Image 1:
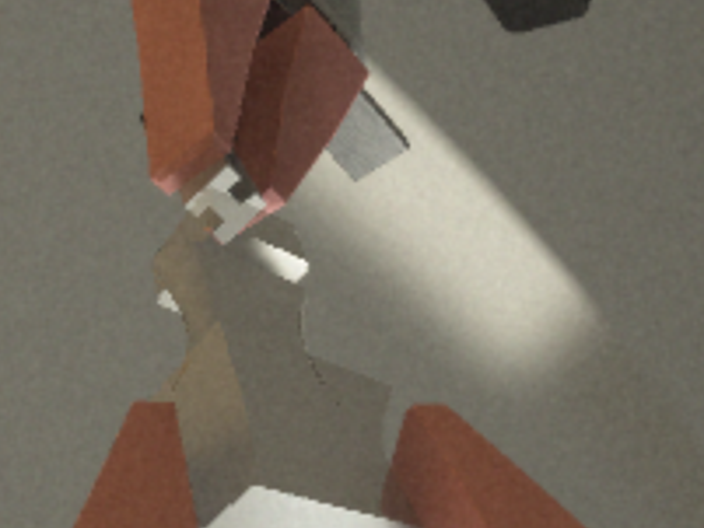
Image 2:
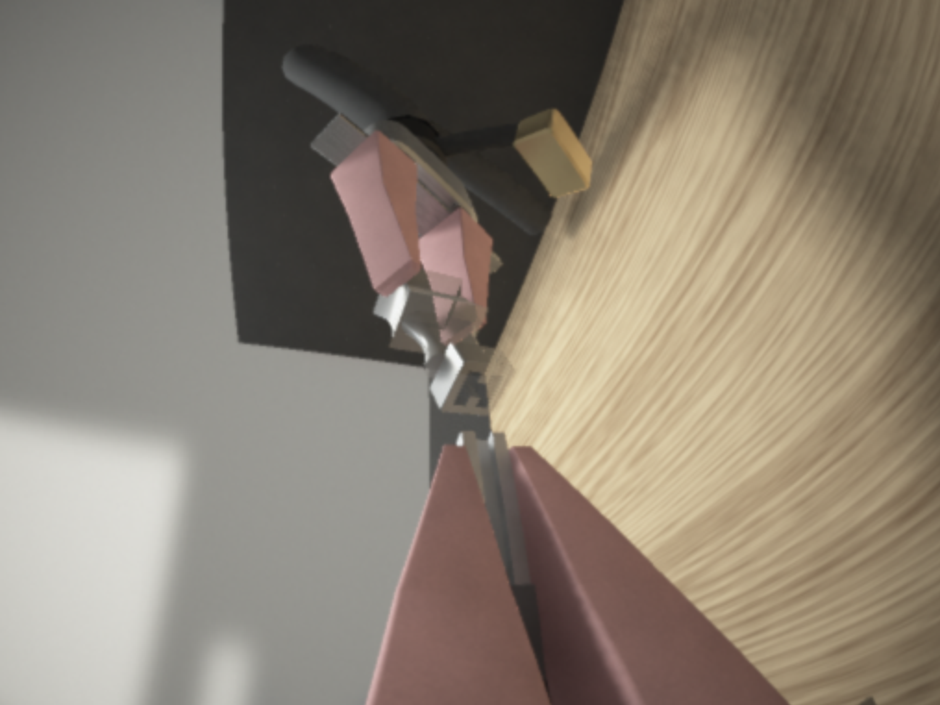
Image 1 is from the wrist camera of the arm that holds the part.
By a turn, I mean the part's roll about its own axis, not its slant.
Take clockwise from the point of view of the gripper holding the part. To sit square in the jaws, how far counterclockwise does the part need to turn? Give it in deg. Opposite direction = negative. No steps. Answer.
25

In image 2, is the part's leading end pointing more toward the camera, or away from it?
toward

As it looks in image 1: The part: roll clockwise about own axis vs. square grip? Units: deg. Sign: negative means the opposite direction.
25
